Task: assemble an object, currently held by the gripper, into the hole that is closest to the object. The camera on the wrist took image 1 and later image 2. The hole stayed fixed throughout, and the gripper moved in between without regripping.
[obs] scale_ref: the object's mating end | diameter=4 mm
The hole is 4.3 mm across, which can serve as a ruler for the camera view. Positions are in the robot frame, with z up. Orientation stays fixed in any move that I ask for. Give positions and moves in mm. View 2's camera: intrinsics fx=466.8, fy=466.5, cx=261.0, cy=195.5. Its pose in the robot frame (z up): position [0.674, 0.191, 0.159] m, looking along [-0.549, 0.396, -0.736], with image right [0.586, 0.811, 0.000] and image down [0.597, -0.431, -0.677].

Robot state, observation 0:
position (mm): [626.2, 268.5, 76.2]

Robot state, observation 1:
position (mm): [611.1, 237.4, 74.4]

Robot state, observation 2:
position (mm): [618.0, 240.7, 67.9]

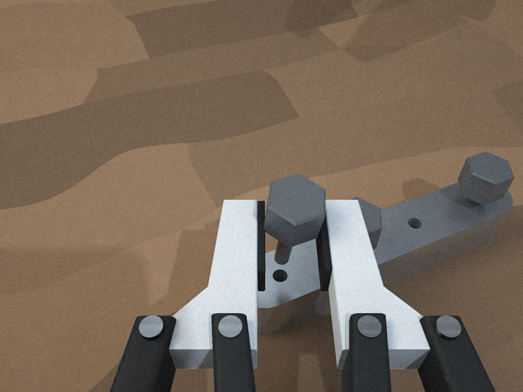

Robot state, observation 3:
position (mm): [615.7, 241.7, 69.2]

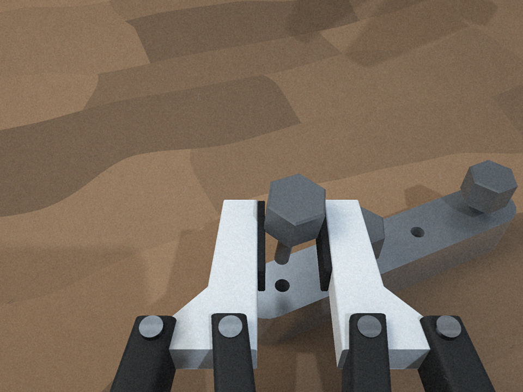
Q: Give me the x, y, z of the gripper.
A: [615.7, 241.7, 69.2]
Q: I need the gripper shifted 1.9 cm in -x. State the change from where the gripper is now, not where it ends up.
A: [-19.0, 0.0, 0.0]
